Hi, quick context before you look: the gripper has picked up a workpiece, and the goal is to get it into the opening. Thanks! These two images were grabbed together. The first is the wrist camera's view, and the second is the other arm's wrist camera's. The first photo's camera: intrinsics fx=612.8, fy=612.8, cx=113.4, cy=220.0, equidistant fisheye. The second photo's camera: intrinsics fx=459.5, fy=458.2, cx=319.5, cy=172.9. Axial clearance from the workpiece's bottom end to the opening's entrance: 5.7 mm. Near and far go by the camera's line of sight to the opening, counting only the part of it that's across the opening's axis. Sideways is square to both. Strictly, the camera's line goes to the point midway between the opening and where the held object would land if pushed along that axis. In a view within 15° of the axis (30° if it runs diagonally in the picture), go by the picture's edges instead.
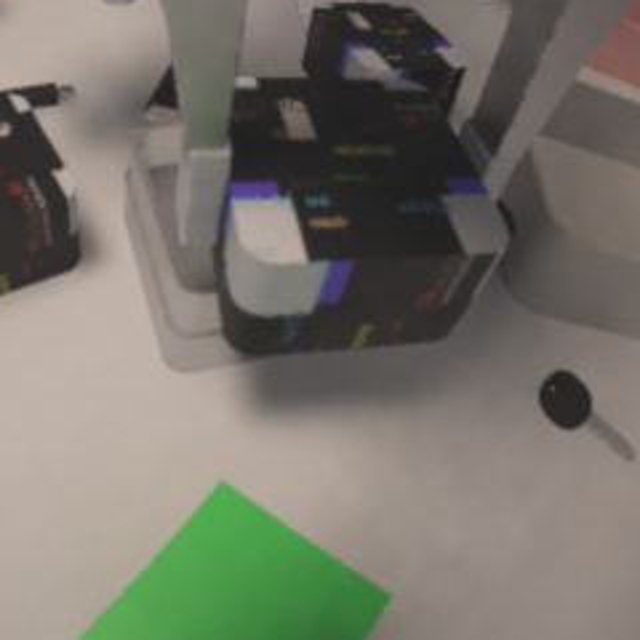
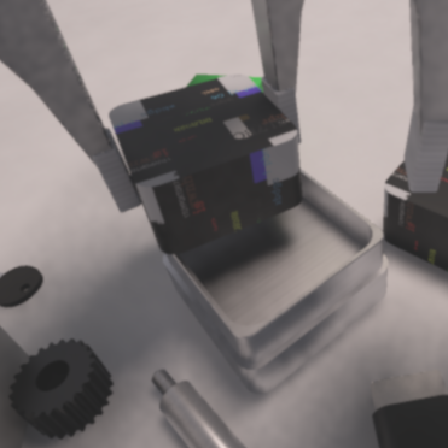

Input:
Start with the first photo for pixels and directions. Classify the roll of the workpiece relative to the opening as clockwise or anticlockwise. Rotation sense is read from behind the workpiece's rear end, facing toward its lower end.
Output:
clockwise
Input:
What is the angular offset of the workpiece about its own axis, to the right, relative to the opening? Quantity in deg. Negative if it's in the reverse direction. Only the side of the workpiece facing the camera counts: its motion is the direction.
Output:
-10
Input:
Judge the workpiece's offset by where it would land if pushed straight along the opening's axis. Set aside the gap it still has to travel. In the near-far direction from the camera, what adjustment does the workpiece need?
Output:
Move it farther from the camera.
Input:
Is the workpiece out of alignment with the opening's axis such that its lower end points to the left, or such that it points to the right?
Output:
right
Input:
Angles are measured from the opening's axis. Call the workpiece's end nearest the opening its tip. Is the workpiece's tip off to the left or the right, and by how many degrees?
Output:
The right, 2°
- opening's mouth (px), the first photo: (263, 186)
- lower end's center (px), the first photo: (324, 250)
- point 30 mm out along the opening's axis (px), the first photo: (282, 95)
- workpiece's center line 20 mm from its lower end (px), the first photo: (343, 190)
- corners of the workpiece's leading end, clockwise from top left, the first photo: (200, 174), (393, 171), (460, 339), (224, 357)
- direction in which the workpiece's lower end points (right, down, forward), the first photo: [0.04, 0.68, 0.73]
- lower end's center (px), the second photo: (215, 186)
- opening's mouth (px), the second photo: (267, 231)
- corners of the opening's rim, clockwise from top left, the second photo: (158, 228), (284, 159), (383, 234), (242, 336)
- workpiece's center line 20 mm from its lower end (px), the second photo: (205, 145)
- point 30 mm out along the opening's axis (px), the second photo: (255, 169)
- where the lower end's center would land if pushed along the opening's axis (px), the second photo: (218, 196)
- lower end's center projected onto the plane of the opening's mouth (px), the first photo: (318, 266)
